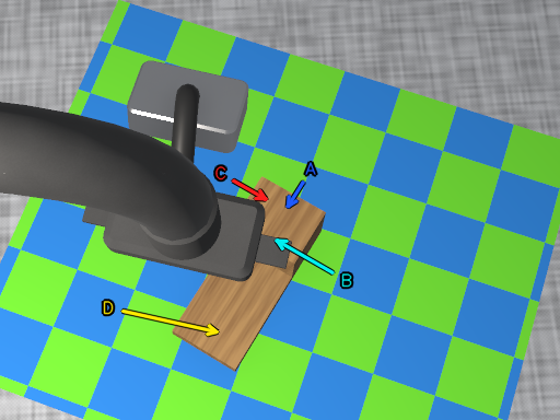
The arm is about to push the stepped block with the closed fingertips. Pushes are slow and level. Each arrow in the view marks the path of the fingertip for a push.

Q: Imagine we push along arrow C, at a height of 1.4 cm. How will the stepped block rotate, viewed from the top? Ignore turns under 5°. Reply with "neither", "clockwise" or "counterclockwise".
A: clockwise
